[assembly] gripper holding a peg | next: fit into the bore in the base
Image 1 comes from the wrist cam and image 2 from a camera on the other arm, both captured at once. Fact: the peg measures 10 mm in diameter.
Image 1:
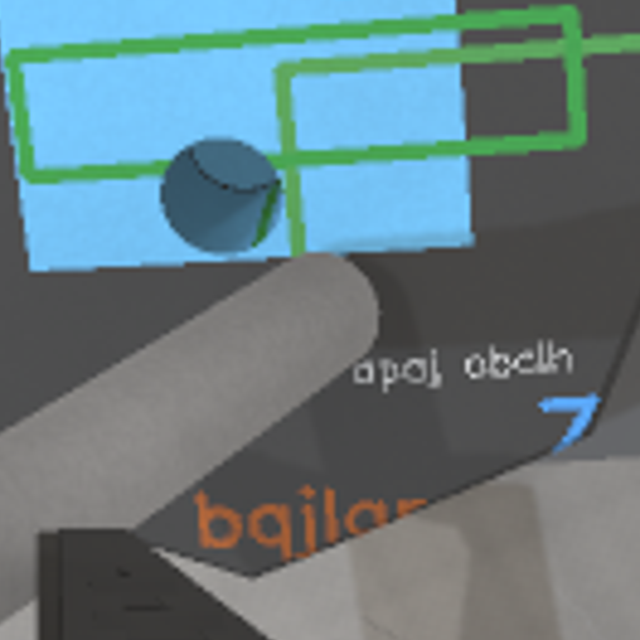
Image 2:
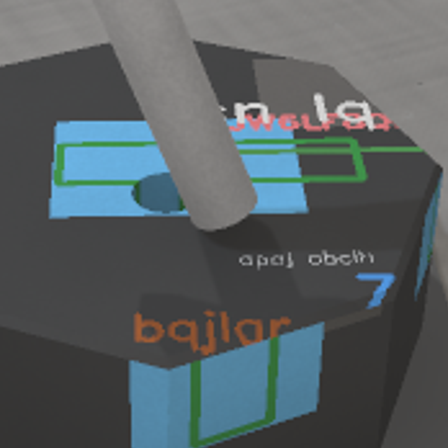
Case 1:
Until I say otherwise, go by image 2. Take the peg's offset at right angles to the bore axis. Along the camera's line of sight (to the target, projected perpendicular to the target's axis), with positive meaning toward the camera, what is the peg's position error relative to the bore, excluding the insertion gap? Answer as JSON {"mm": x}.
{"mm": 8.7}

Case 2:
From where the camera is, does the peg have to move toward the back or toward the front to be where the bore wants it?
back

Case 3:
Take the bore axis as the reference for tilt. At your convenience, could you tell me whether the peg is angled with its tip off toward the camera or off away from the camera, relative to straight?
Toward

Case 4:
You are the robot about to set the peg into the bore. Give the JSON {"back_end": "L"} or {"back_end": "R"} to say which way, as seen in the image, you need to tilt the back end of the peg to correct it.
{"back_end": "R"}

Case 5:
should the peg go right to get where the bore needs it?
no
